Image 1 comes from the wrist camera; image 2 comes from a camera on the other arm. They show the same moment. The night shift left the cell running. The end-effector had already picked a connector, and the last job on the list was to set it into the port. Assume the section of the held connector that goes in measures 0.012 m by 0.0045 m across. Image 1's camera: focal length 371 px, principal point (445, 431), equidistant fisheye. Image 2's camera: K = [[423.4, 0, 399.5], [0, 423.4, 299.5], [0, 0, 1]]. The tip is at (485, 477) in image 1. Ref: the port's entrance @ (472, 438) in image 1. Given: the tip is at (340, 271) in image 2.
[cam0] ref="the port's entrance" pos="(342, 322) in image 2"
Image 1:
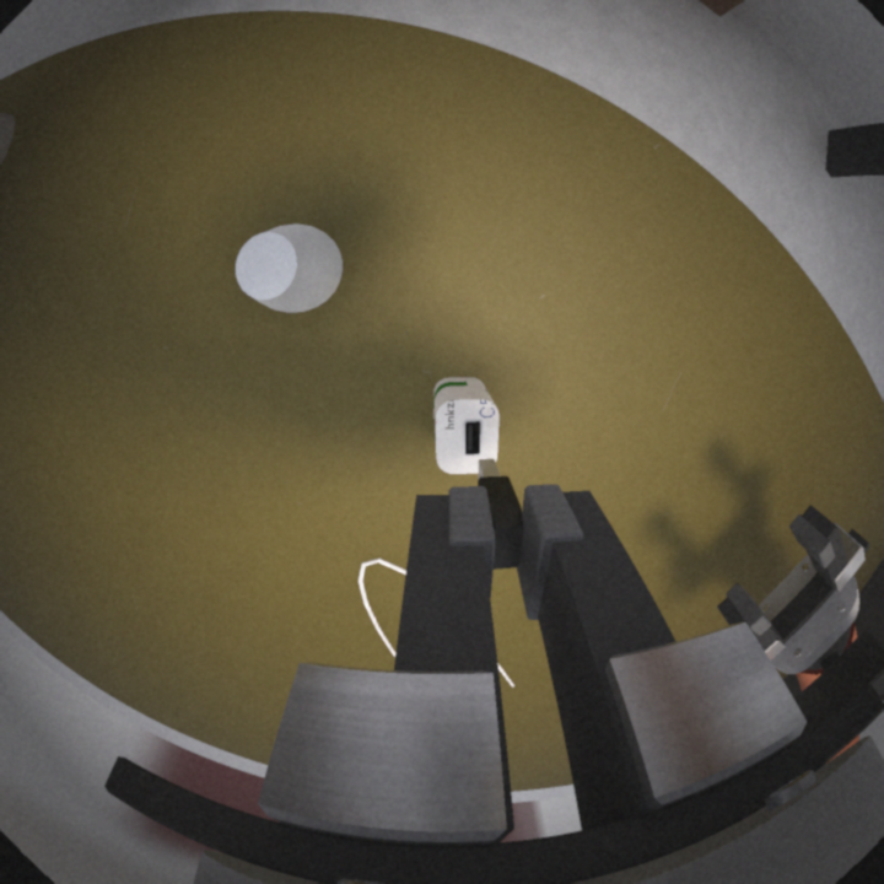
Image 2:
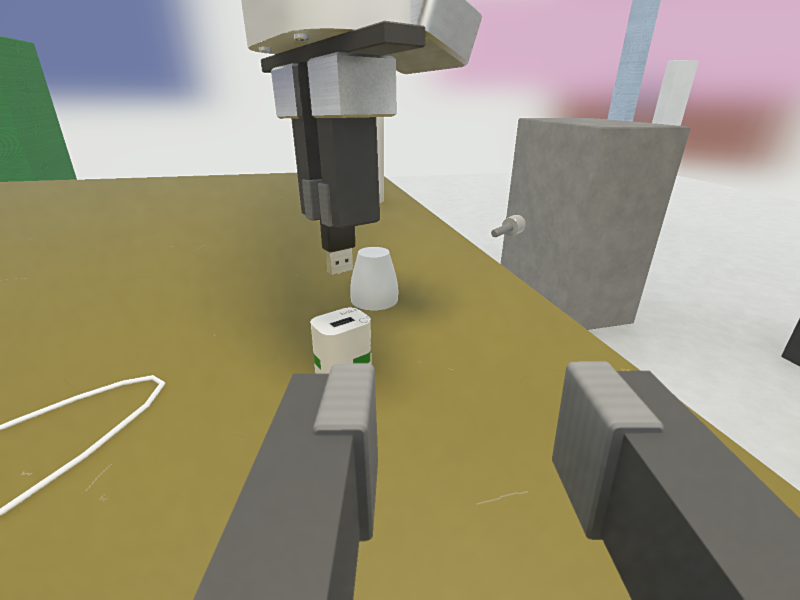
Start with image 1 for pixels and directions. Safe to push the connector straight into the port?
Yes. It's lined up and straight, so push it straight in.
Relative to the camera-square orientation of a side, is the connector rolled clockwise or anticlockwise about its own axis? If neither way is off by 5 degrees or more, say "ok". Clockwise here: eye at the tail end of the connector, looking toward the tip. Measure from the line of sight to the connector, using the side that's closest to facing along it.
clockwise
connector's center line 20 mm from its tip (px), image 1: (497, 518)
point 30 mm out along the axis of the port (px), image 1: (485, 480)
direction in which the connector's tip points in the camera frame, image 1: [-0.05, -0.38, 0.92]
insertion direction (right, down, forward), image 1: [-0.05, -0.38, 0.92]
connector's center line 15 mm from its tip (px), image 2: (338, 241)
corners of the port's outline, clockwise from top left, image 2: (329, 323), (350, 316), (355, 320), (334, 327)
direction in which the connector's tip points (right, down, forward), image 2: [-0.01, 0.90, 0.44]
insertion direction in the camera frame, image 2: [-0.01, 0.90, 0.44]
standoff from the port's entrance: 28.4 mm
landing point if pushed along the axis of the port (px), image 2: (343, 322)
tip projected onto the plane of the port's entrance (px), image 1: (473, 437)
